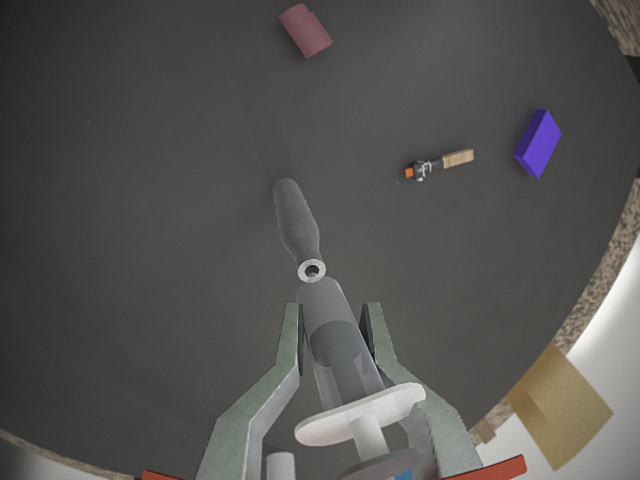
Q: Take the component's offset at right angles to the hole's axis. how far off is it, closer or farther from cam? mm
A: farther, 1.2 mm
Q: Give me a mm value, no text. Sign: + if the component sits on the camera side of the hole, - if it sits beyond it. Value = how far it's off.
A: -1.2
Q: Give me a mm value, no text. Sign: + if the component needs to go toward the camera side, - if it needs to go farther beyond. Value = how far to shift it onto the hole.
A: 1.2
